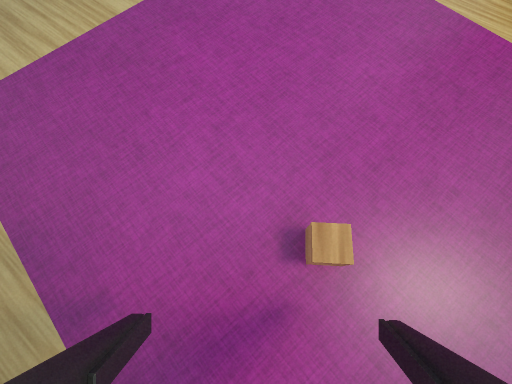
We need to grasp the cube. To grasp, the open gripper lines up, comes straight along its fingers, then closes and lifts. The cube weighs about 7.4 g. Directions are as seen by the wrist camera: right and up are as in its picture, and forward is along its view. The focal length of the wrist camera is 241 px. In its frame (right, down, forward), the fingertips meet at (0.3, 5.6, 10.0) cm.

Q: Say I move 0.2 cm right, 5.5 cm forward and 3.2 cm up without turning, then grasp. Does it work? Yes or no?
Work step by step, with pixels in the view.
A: Open fingertips: (192, 227) and (337, 229)
Their height above the table: 1.1 cm
Way in: a finger hits the cube at (348, 239).
Answer: No

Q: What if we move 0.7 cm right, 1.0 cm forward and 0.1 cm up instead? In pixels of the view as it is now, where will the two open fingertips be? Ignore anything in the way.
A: (176, 309) and (381, 314)

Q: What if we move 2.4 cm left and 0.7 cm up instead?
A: (95, 306) and (319, 311)
